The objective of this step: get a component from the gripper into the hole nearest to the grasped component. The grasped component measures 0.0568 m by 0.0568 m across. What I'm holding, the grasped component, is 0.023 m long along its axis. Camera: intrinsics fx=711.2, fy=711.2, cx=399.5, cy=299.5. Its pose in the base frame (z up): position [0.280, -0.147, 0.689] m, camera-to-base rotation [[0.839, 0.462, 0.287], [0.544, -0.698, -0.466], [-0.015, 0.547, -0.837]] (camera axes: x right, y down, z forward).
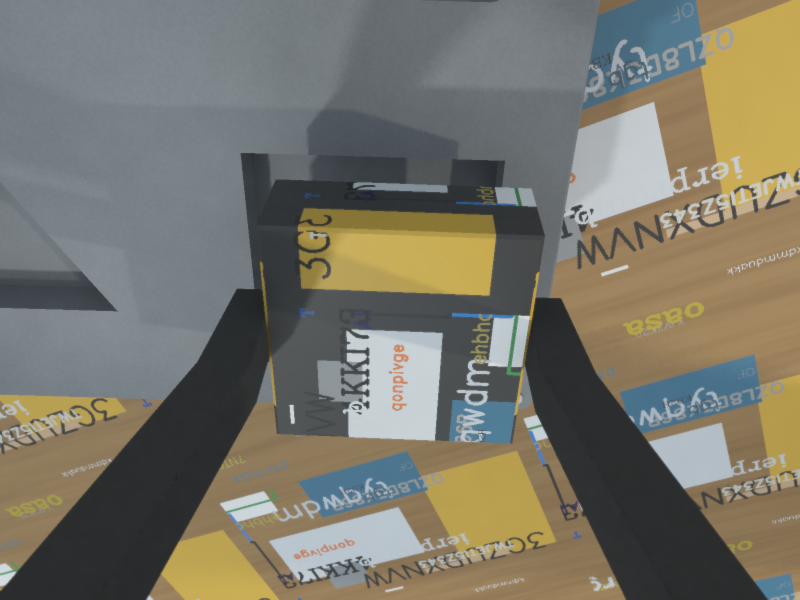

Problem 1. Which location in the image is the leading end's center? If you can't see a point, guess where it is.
[400, 289]
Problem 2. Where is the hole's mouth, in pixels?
[372, 270]
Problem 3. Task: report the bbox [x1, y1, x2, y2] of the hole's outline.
[240, 152, 505, 368]
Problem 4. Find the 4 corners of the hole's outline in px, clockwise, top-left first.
[240, 152], [505, 160], [481, 368], [261, 361]
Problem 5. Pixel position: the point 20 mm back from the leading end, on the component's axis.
[397, 338]
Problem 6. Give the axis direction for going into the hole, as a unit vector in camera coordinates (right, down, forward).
[0.01, -0.55, 0.84]
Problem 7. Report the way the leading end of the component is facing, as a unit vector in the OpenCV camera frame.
[0.03, -0.56, 0.83]
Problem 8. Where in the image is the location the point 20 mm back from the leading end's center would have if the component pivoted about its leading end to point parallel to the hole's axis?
[398, 337]
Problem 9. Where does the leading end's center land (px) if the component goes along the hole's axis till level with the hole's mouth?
[400, 261]
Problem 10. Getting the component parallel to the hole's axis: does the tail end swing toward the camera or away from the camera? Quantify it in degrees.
toward, 1 degree
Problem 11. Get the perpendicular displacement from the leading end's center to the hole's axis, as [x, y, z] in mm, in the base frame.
[-4.8, -6.5, 0.0]
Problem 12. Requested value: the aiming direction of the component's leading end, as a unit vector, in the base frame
[0.01, 0.02, -1.00]
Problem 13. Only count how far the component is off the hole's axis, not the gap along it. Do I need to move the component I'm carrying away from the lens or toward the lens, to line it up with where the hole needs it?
I need to move it away from the lens.
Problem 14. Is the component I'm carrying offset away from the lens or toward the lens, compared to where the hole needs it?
It's offset toward the lens.
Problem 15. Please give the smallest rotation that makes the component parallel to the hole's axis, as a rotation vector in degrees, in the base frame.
[-1, 0, 0]
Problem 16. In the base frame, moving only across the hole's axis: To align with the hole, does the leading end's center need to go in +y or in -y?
-y
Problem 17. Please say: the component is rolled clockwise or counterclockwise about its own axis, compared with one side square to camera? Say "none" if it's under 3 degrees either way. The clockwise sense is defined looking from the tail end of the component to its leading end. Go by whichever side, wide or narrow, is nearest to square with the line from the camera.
none
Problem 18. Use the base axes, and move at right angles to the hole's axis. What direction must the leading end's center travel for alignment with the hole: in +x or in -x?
-x
